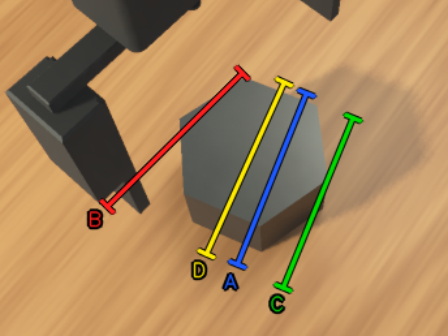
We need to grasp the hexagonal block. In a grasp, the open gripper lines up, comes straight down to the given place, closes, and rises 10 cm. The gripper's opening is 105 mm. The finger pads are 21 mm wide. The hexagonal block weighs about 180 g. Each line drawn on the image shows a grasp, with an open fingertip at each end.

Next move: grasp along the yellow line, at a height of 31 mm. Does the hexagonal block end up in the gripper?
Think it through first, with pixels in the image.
Open fingertips: (206, 254) and (284, 82)
Way in: clear.
The fingers overlap it by 14 mm from their tips.
Width at the pads: 71 mm
Once gripped, the pads press on it head-on.
Weight: about 180 g
Center of mass: (253, 165), 2 mm horizontally from the middle of where it's gripped
The pads can hold that.
Answer: Yes
